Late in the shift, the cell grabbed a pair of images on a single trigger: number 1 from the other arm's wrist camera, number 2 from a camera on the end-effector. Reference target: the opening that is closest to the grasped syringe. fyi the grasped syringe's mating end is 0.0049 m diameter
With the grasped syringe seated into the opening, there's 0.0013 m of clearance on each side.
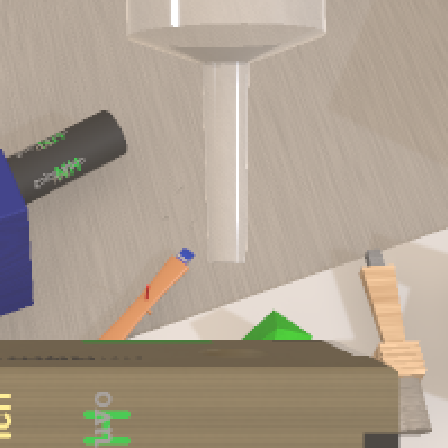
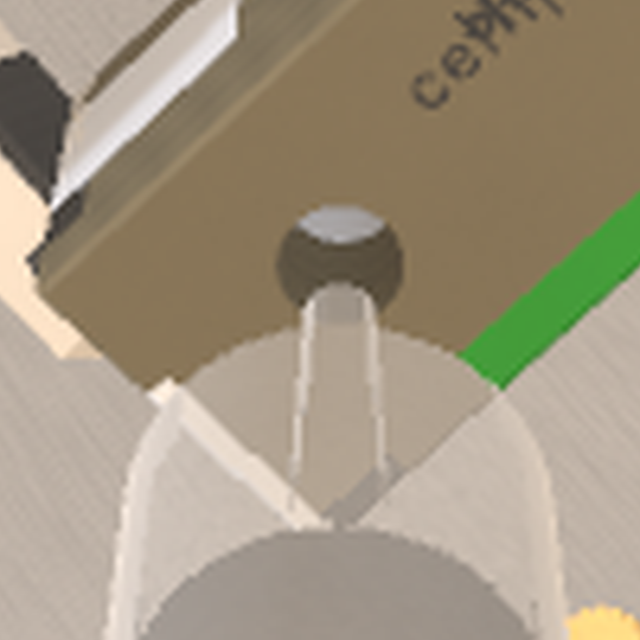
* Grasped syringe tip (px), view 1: [227, 262]
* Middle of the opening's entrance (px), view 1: [234, 352]
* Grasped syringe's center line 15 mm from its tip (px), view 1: [225, 122]
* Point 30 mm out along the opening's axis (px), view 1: [232, 74]
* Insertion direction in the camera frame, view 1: [0.00, 1.00, -0.05]
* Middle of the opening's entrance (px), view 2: [340, 265]
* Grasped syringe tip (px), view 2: [339, 316]
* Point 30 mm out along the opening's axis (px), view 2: [337, 505]
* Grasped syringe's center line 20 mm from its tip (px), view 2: [338, 481]
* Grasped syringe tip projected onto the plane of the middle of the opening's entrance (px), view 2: [340, 246]
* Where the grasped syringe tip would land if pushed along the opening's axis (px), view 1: [227, 353]
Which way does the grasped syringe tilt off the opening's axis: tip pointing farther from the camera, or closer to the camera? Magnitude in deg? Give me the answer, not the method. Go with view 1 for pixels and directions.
0°
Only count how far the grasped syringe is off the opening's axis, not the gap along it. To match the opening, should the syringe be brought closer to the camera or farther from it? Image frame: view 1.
Farther
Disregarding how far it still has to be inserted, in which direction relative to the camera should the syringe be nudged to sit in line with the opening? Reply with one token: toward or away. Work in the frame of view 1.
away
